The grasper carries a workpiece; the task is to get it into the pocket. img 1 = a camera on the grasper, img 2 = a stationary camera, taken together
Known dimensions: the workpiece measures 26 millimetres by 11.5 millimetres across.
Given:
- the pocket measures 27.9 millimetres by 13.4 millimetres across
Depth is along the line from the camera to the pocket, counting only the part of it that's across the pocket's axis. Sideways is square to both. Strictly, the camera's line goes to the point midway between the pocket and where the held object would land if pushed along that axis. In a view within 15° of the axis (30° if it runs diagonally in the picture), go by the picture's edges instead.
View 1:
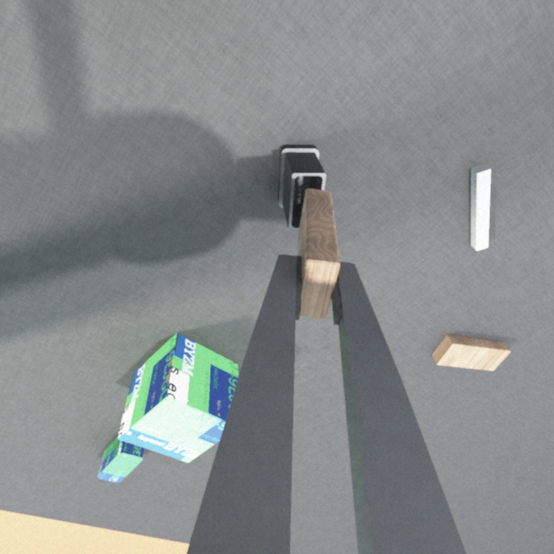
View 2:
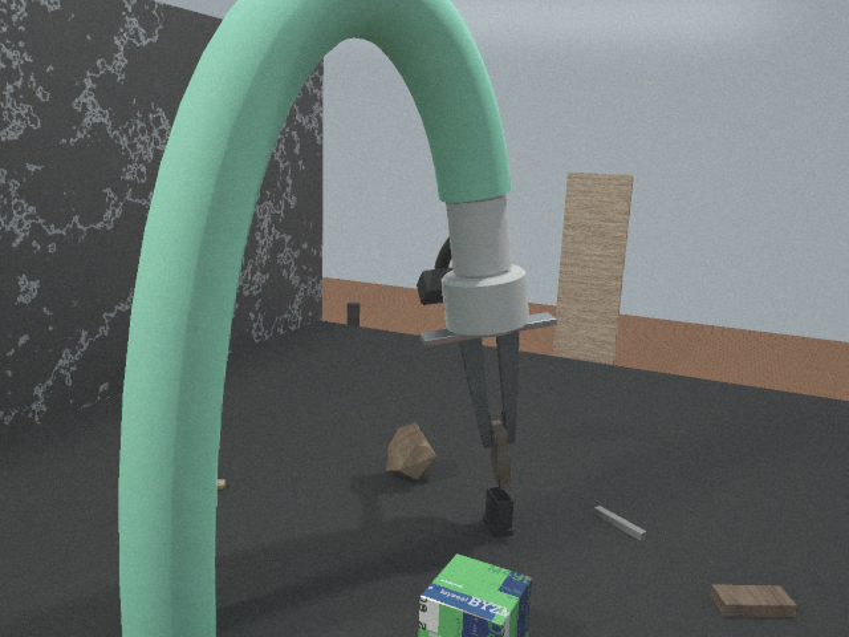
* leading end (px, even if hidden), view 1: [313, 214]

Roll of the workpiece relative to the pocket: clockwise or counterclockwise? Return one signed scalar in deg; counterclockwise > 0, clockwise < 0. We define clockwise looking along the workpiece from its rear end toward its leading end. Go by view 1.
-4

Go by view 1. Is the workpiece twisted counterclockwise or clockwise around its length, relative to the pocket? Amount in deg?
clockwise, 4°
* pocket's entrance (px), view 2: [500, 494]
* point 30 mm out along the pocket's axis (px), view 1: [317, 234]
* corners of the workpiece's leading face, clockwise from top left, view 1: [307, 188], [329, 191], [320, 238], [299, 235]
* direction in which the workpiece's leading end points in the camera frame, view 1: [0.06, -0.61, 0.79]
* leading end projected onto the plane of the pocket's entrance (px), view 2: [501, 493]
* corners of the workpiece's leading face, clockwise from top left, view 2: [493, 476], [503, 474], [511, 487], [500, 489]
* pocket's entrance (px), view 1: [306, 202]
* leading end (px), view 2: [502, 481]
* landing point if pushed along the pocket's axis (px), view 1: [309, 202]
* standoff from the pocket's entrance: 12.4 mm

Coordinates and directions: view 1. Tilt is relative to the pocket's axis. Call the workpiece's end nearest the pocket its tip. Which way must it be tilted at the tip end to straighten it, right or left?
left

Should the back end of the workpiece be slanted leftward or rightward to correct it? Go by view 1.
It should be slanted rightward.
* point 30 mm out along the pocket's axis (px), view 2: [502, 464]
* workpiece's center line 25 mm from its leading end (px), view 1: [315, 243]
